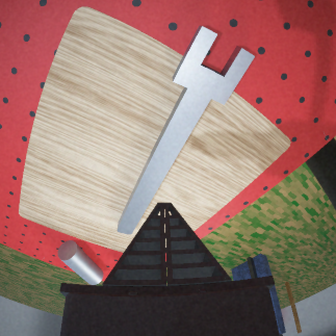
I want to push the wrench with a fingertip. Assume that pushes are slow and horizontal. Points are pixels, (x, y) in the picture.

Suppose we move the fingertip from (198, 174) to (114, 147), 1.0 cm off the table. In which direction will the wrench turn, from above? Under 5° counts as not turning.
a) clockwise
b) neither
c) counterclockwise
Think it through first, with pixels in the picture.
In the picture, it goes mostly left.
The center of mass is at (165, 151).
The push's line passes below the center of mass.
Pushing left, below the center of mass, turns it clockwise.
Answer: a
